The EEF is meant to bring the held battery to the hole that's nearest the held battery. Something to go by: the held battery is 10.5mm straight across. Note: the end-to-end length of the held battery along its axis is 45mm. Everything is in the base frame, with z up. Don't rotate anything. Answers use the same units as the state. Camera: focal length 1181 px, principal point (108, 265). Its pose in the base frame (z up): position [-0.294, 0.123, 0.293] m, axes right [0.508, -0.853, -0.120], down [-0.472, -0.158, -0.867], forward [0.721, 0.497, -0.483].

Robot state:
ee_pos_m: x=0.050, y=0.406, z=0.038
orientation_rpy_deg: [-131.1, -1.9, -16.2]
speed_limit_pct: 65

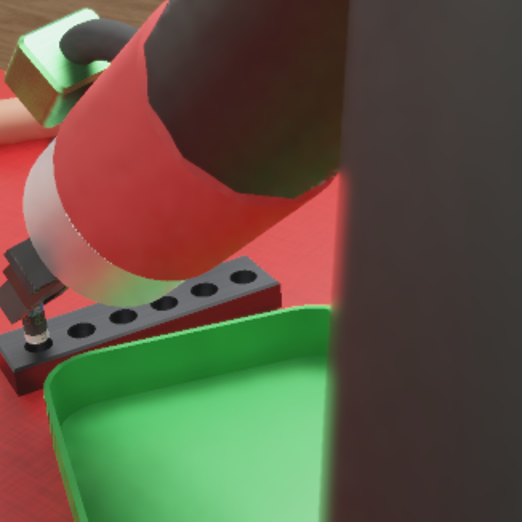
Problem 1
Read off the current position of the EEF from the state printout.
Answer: x=0.050, y=0.406, z=0.038
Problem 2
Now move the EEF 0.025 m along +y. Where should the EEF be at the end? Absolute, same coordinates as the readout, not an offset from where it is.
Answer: x=0.050, y=0.431, z=0.038
